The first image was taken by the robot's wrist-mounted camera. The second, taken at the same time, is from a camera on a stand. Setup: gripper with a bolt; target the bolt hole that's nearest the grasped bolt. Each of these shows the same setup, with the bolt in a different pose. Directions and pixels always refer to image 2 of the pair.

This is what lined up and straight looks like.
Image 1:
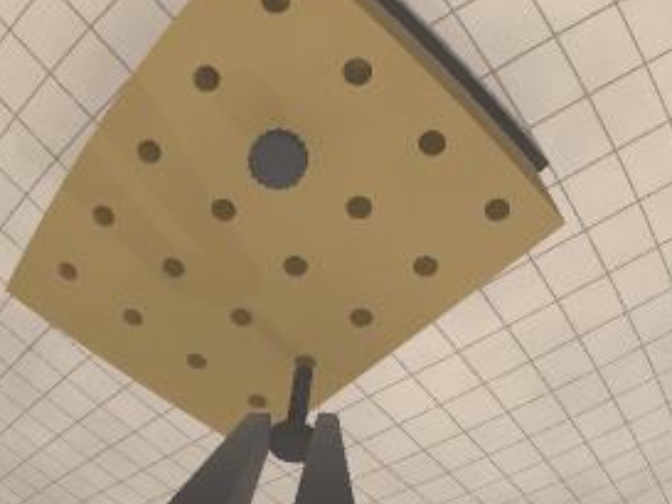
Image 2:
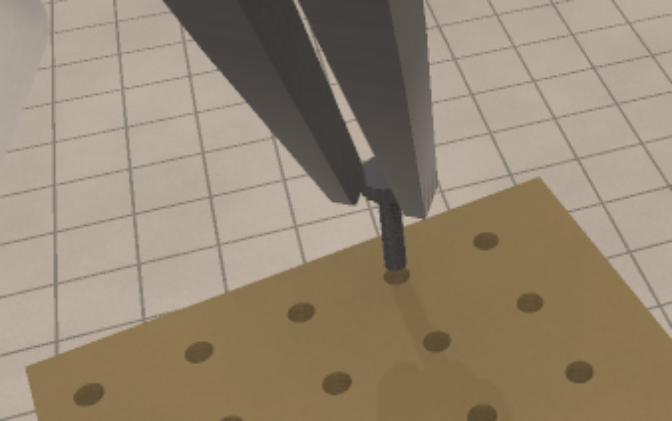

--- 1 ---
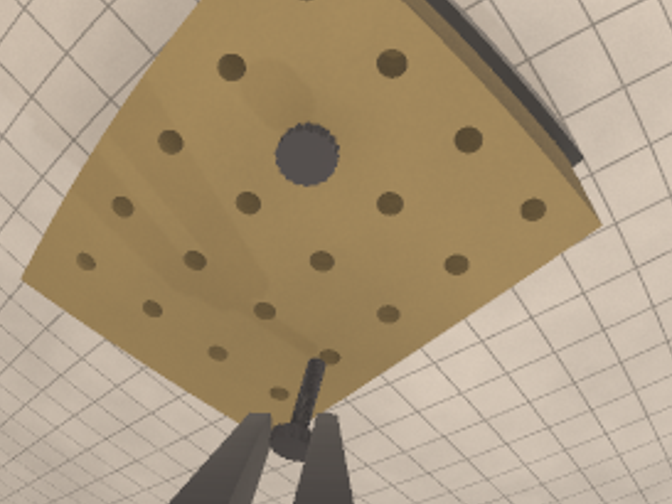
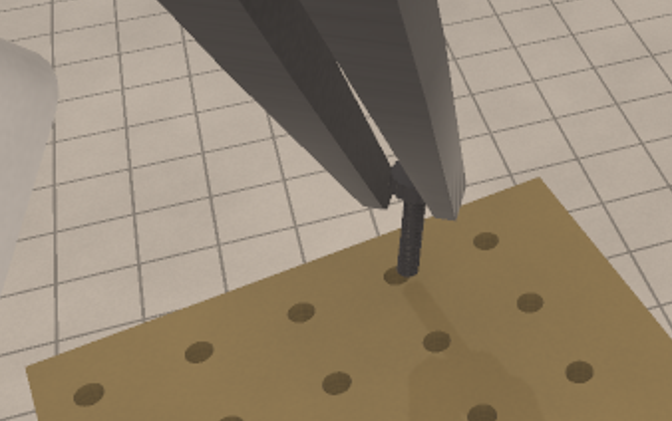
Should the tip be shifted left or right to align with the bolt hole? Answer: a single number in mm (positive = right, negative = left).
-2.0
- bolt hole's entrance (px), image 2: [396, 275]
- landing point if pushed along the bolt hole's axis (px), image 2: [408, 279]
